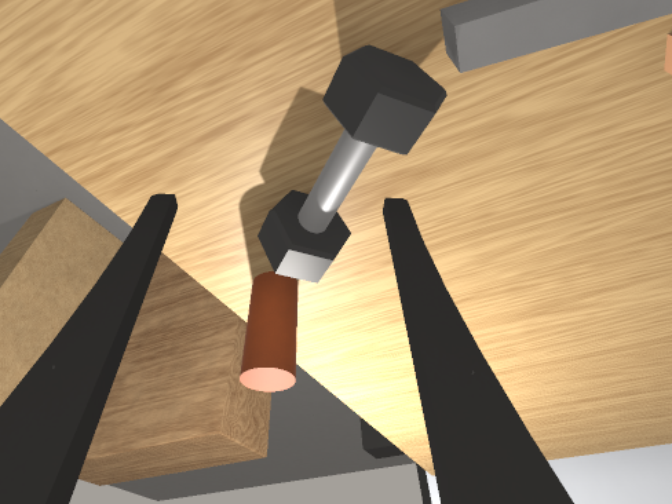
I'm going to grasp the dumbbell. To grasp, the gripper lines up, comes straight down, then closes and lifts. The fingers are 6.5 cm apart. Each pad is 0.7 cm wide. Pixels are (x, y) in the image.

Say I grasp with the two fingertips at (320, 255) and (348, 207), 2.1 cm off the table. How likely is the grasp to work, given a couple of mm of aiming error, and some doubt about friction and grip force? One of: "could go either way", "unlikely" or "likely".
could go either way
